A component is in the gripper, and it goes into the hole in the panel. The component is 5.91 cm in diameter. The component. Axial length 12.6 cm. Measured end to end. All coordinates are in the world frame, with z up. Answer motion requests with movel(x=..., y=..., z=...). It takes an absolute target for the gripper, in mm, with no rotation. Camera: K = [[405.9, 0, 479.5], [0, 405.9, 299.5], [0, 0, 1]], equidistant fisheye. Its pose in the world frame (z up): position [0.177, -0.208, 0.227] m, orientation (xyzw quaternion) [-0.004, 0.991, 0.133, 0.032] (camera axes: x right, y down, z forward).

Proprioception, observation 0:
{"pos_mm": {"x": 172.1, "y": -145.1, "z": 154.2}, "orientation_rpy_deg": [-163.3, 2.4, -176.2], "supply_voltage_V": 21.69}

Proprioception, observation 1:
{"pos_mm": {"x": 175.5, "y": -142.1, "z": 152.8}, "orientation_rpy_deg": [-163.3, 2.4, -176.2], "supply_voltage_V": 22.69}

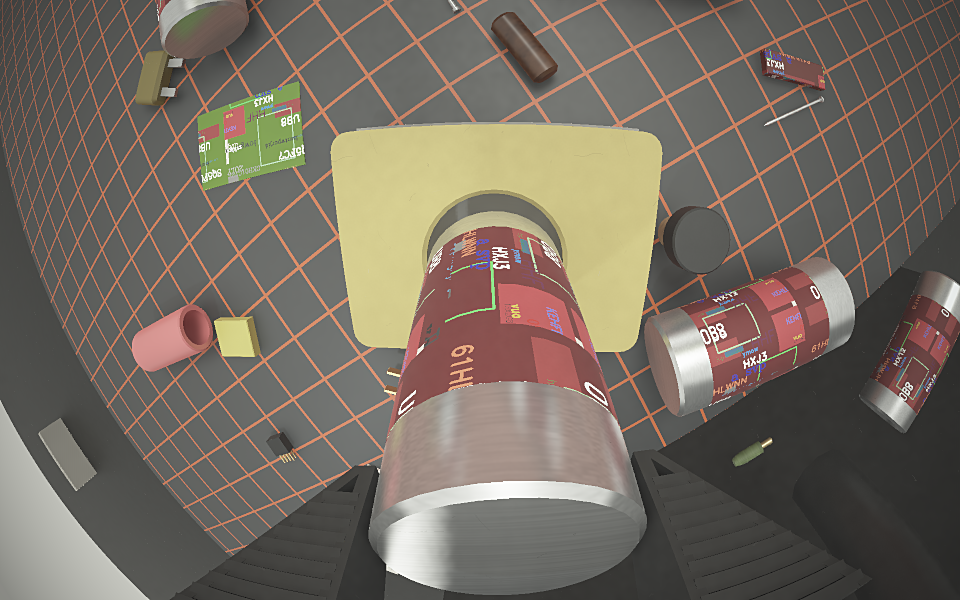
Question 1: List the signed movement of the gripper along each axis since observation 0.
{"x": 3.4, "y": 3.0, "z": -1.4}
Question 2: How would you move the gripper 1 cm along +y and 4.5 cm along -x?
movel(x=130.5, y=-132.1, z=152.8)
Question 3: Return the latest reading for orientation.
[-163.3, 2.4, -176.2]
